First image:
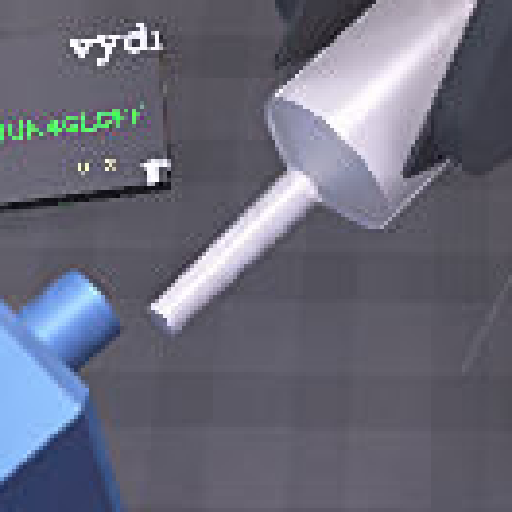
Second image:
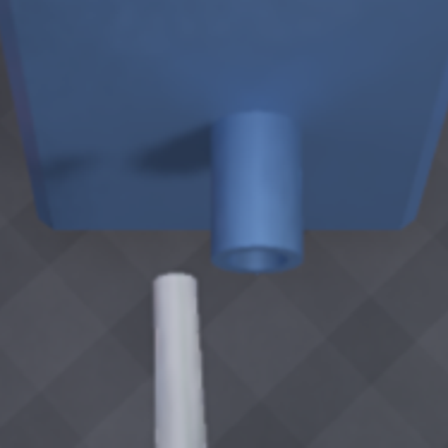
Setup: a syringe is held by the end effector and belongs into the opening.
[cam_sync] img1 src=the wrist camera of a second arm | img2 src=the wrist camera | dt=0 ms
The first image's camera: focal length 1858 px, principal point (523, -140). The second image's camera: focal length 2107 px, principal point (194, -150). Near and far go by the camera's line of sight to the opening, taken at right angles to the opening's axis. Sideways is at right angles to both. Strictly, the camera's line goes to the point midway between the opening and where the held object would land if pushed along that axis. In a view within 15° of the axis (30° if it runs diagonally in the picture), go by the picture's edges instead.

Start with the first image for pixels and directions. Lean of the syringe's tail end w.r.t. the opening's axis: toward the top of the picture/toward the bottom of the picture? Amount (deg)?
3° up

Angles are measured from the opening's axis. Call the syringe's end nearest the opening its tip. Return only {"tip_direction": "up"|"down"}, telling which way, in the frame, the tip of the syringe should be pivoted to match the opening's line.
{"tip_direction": "up"}

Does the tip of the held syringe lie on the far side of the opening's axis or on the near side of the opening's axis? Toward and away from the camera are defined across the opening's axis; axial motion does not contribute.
Near side

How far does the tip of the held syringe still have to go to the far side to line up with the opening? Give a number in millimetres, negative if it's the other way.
4.8

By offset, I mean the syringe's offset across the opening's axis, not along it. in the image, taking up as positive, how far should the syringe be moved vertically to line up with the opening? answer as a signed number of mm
+5.4 mm

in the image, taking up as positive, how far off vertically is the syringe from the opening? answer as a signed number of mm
-5.4 mm

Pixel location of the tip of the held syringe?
(161, 321)

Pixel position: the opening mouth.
(95, 301)

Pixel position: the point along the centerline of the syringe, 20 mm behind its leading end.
(310, 178)

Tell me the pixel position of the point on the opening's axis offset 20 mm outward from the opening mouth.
(252, 170)

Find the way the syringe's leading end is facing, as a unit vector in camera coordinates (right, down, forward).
[-0.64, 0.58, -0.50]

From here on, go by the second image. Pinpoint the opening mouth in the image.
(257, 260)

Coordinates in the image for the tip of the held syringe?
(174, 280)

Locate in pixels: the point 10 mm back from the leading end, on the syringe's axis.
(179, 400)

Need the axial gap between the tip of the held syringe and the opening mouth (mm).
2.4

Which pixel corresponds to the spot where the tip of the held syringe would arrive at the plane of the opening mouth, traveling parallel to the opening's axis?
(174, 252)

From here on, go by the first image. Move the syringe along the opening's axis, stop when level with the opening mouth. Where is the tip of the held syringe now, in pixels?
(141, 339)

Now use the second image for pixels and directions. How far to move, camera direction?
2.1 mm away from the camera.

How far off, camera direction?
2.1 mm too close to the camera.
